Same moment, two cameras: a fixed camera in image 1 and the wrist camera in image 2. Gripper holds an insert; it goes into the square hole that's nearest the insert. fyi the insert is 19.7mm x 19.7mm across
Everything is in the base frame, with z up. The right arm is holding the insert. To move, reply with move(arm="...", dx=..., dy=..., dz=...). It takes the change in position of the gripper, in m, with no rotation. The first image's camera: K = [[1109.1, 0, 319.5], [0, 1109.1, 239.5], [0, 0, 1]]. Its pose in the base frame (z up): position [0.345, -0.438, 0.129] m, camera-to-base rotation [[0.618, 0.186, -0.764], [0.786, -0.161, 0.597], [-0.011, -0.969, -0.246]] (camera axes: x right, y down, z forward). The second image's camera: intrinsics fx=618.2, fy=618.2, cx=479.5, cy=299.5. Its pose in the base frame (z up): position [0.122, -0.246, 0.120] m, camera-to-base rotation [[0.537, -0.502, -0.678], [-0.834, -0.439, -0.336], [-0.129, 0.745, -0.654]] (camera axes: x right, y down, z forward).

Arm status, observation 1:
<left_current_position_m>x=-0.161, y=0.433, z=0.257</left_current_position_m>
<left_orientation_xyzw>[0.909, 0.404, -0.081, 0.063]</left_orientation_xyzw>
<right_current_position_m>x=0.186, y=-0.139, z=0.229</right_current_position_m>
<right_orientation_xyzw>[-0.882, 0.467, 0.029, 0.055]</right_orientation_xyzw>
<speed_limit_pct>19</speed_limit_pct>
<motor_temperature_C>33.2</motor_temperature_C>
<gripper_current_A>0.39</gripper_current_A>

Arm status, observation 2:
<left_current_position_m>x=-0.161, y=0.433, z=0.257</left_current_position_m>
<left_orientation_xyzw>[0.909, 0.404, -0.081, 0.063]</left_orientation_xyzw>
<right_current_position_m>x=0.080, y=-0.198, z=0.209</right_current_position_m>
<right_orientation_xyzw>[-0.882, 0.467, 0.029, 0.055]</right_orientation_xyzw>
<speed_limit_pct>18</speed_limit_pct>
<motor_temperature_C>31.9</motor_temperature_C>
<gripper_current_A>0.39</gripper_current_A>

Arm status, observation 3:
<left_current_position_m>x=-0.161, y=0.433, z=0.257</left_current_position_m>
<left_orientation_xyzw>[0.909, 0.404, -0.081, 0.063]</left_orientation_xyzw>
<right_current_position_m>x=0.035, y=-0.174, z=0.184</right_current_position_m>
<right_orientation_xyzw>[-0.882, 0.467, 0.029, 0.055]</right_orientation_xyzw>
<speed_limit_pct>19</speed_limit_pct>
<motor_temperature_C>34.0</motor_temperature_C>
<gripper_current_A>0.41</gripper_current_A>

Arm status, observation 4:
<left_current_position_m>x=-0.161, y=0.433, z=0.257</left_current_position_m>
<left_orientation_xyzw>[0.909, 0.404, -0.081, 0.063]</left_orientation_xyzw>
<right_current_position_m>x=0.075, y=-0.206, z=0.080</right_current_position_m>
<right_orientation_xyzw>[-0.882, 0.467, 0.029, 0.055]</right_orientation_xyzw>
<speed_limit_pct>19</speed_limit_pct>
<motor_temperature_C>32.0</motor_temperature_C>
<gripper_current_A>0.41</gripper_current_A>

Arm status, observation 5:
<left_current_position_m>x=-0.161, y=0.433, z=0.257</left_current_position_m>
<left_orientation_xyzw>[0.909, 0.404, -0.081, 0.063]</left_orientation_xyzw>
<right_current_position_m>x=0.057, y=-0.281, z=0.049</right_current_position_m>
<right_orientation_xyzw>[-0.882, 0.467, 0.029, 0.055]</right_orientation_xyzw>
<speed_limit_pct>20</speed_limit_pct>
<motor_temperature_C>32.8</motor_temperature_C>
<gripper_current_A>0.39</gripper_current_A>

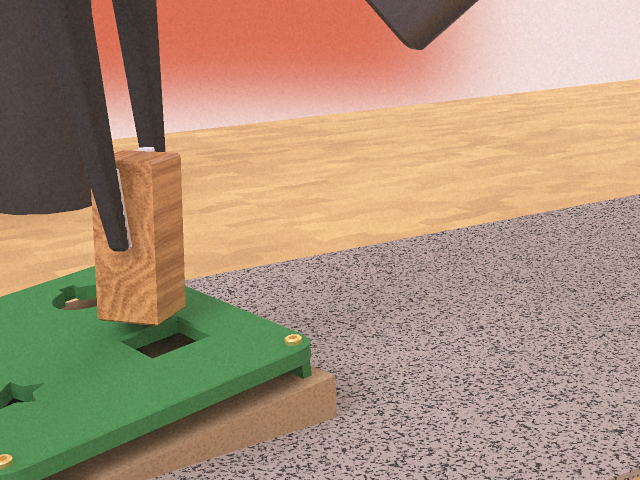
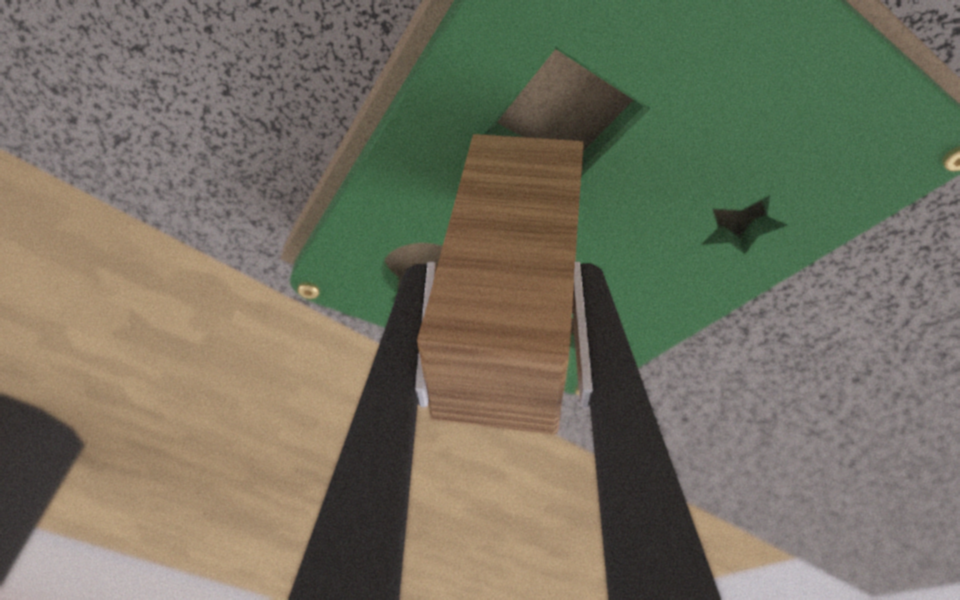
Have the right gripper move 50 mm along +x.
move(arm="right", dx=0.050, dy=0.000, dz=0.000)
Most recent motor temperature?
32.8 C
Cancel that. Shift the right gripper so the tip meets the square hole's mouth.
move(arm="right", dx=0.012, dy=0.001, dz=-0.004)
